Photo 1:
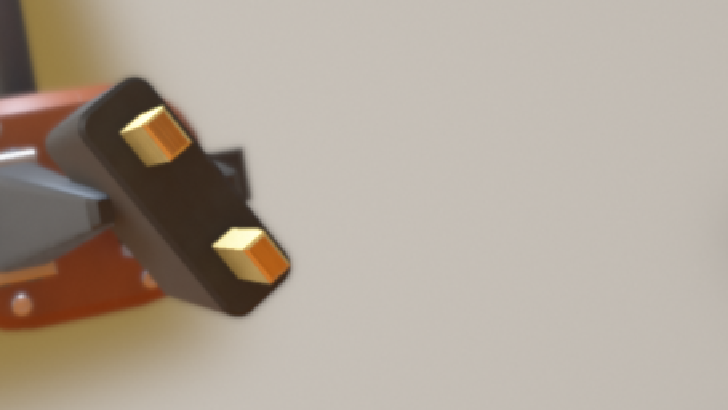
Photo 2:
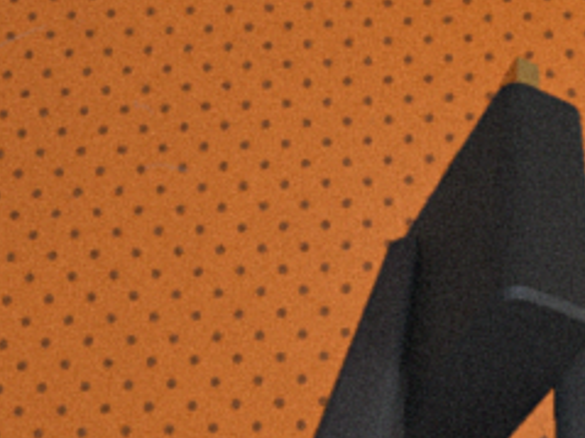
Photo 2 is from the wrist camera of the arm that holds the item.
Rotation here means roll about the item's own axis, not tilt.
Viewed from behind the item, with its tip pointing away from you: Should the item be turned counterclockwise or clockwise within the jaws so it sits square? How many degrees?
Counterclockwise, 30 degrees
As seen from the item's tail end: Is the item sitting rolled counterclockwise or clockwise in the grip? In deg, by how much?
Clockwise, 30 degrees
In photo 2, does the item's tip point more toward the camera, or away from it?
Away
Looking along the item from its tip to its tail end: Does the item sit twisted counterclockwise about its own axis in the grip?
Yes
